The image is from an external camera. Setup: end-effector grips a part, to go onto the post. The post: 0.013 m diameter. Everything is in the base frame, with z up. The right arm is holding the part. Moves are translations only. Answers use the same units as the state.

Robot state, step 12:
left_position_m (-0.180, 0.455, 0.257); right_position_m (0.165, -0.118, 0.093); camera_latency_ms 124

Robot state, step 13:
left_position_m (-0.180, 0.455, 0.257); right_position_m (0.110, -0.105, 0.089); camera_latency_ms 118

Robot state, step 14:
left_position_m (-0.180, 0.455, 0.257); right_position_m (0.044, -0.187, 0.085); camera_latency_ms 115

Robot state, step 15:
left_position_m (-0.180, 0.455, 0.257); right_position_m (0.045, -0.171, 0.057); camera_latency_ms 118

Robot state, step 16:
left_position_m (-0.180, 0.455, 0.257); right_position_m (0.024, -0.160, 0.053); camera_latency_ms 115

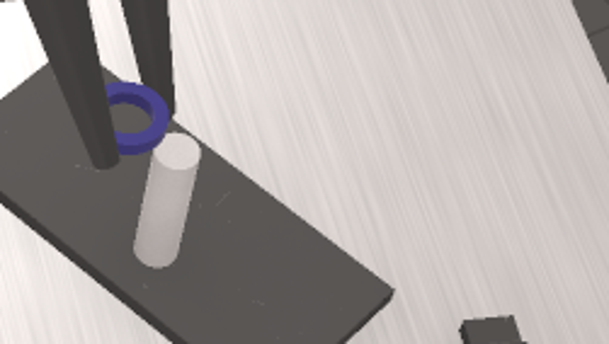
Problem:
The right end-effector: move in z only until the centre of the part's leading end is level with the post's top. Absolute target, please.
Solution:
(0.024, -0.160, 0.051)

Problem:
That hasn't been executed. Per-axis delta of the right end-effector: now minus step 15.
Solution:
(-0.021, 0.011, -0.004)

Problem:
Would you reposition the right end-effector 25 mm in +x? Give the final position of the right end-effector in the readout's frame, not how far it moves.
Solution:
(0.049, -0.160, 0.053)
